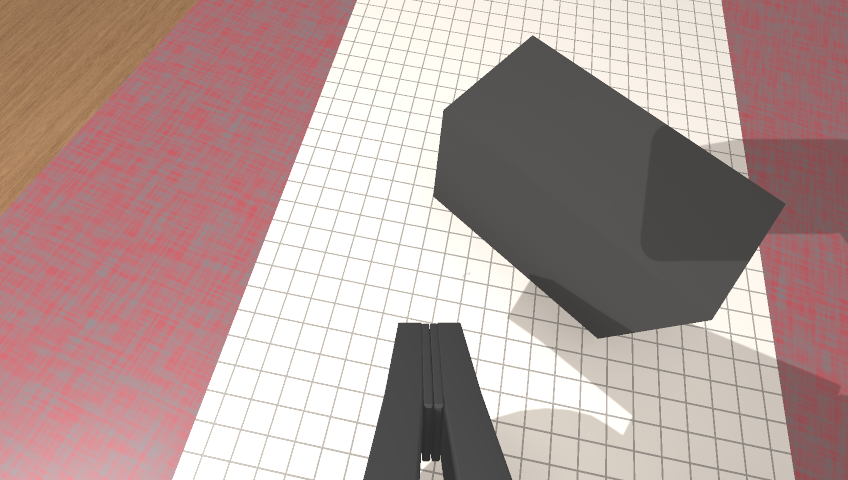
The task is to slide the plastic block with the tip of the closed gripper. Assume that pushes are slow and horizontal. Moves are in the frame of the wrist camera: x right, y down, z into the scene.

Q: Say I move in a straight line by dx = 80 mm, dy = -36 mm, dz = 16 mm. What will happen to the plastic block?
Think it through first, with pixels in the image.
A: The push goes from (428, 349) to (667, 227).
In the image, it goes mostly right.
The center of mass is at (567, 199). Projected to the push's height, it's at (594, 169).
The push's line passes below the center of mass.
Pushing right, below the center of mass, turns it counterclockwise.
Answer: It slides, and turns counterclockwise by about 30° (seen from above).

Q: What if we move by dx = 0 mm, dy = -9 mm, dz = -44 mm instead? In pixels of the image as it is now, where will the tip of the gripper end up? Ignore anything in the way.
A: (432, 382)

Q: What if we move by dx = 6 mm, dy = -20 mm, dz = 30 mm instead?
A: (442, 271)

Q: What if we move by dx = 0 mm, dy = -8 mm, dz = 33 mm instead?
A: (427, 301)

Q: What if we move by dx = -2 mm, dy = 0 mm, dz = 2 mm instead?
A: (420, 347)

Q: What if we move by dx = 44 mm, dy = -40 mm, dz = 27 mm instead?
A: (548, 217)

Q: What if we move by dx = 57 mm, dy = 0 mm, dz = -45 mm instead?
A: (787, 437)

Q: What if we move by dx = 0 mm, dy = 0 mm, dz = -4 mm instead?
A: (428, 354)

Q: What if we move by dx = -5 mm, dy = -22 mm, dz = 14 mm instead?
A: (413, 270)
